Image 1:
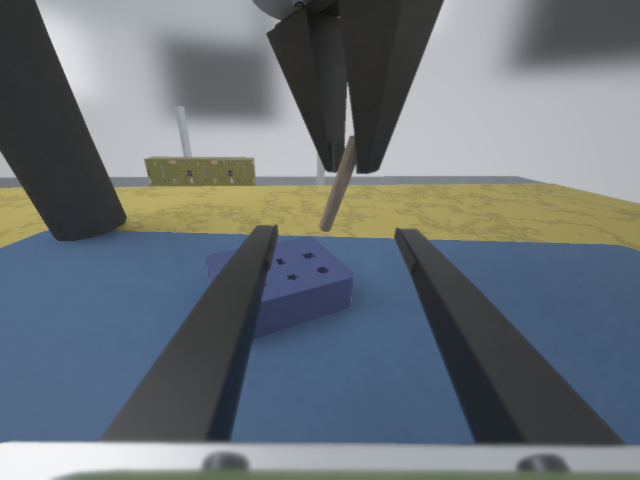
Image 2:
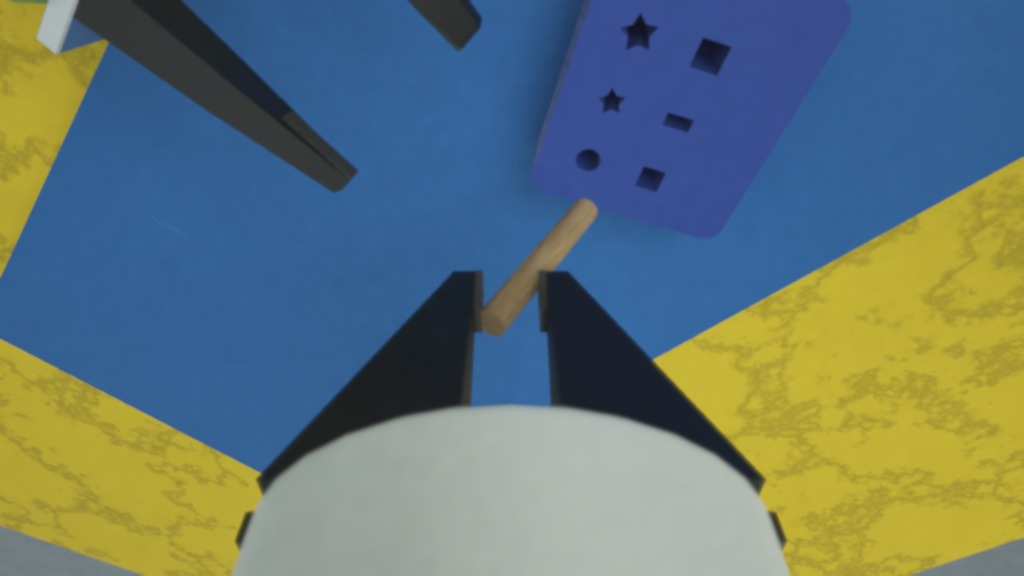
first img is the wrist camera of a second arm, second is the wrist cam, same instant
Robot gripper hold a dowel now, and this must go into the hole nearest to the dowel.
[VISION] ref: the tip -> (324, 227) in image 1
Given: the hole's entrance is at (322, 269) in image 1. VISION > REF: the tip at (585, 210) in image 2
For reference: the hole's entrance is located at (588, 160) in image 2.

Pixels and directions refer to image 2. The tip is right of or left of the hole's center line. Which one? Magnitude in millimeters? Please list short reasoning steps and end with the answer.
Tip at (585, 210), hole at (588, 160)
Gap along the axis ≈ 29.5 mm
Pushed straight in, it lands at (587, 160)
Its miss has a component of 0.9 px left
Scale that way ≈ 3.04 px/mm
Offset = 0.9 / 3.04 = 0.3 mm
Answer: 0.3 mm left
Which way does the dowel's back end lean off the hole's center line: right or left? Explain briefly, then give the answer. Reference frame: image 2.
Tip at (585, 210)
50 mm back along its center line: (502, 309)
If it were straight, that would be at (580, 328)
The difference has a component of 79.2 px left
At about 4.21 px/mm, that's 79.2 / 4.21 = 18.8 mm
Its back end leans asin(18.8 / 50) = 22° that way, so its tip points right
Answer: left
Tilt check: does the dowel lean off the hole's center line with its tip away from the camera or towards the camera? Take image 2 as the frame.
away
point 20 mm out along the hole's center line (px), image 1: (323, 241)
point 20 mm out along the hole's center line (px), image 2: (586, 192)
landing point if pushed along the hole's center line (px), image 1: (323, 269)
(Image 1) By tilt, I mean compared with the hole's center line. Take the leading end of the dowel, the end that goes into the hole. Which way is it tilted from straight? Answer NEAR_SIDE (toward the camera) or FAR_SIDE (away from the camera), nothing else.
FAR_SIDE
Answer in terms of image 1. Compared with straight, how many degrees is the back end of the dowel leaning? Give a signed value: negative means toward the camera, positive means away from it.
-17°
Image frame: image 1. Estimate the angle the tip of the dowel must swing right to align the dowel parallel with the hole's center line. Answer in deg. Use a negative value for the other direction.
14
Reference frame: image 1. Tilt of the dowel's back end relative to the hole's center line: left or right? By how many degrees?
14 degrees right
